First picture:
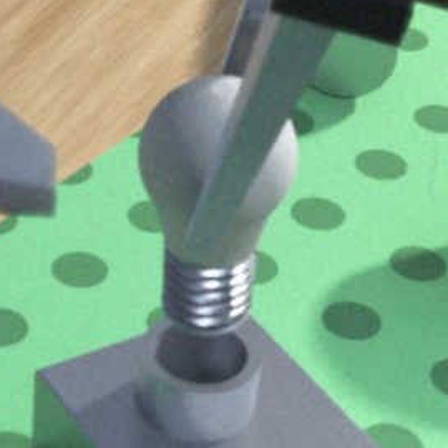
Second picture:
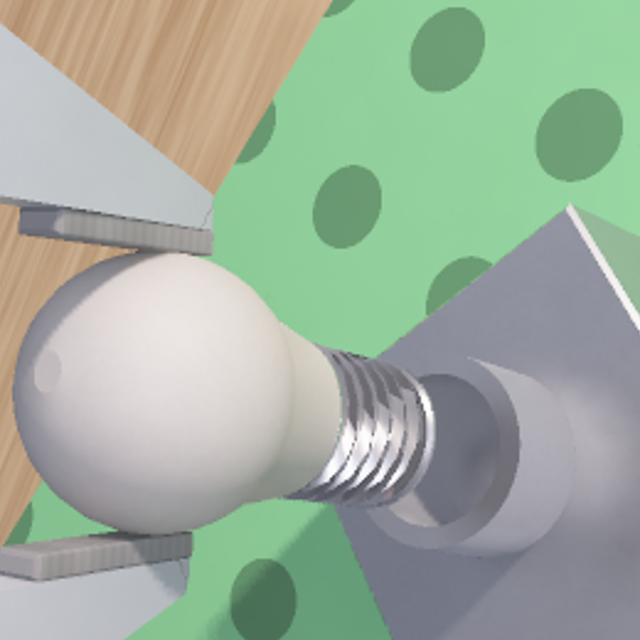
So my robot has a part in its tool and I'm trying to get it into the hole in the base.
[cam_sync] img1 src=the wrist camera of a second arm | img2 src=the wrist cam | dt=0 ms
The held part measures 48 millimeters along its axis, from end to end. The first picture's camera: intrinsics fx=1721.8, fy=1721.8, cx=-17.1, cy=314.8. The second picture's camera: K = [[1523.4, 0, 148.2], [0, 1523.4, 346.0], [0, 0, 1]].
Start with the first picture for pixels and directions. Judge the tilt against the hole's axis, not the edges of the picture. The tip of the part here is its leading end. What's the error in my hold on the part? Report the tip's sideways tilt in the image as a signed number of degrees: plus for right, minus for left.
2°
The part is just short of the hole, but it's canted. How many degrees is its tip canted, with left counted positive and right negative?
-2°
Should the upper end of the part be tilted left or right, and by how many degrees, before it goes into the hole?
Right, 2 degrees
